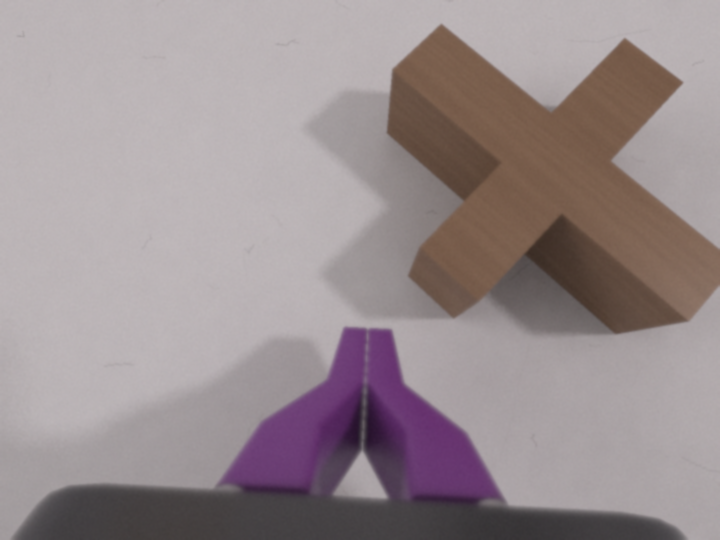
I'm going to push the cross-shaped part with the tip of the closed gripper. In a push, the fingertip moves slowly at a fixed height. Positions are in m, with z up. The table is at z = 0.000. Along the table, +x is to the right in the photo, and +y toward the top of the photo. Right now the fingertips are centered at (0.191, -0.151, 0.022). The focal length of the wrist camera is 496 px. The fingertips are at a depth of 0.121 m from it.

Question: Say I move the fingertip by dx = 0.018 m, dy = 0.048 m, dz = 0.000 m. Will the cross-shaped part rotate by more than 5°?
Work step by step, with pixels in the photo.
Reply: The push goes from (366, 361) to (434, 177).
In the photo, it goes mostly up.
The center of mass is at (533, 187). Projected to the push's height, it's at (539, 180).
The push's line passes left of the center of mass.
Pushing up, left of the center of mass, turns it clockwise.
Answer: Yes.
